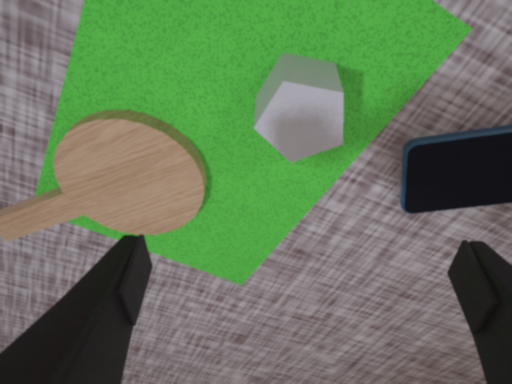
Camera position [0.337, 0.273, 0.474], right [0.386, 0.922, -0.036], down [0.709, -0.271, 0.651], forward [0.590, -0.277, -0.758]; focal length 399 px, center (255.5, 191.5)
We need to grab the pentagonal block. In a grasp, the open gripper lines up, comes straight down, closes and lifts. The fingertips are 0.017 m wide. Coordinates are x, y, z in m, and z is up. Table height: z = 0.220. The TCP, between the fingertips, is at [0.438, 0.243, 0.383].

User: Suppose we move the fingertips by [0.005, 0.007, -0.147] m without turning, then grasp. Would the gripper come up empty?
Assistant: No

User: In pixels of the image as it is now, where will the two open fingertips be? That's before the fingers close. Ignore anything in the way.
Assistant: [219, 74] and [386, 74]
